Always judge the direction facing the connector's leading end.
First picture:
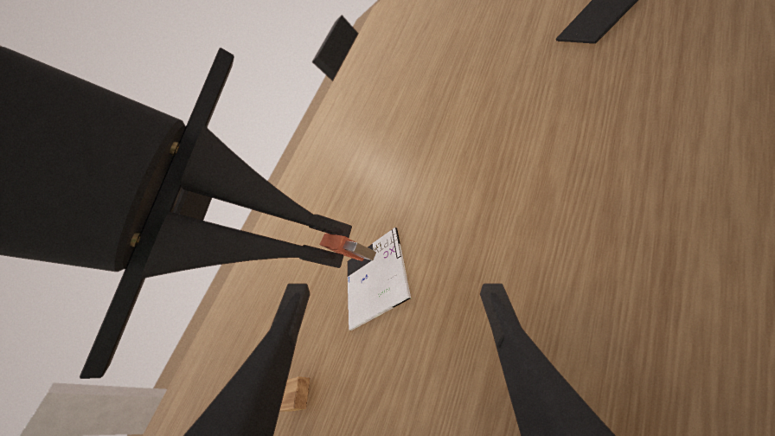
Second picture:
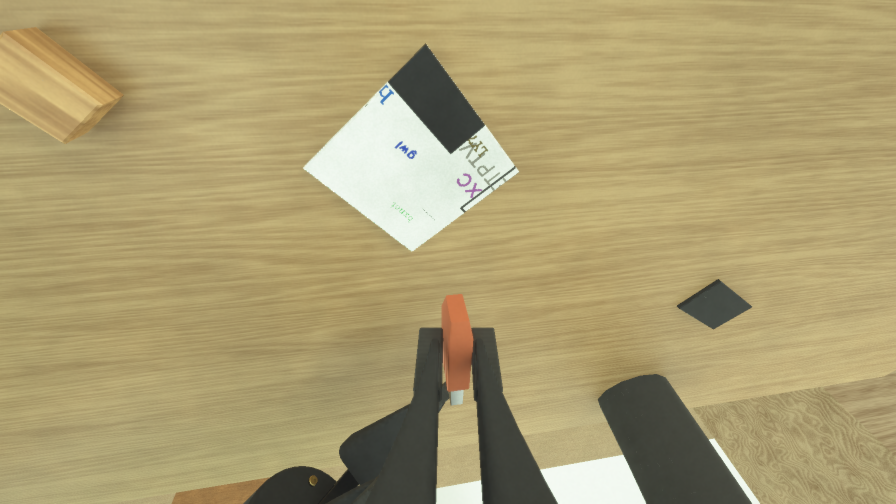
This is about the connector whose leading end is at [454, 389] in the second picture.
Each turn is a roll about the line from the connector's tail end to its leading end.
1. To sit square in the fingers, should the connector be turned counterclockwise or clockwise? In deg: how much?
Counterclockwise, 9°
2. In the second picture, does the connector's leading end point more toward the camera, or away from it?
Away
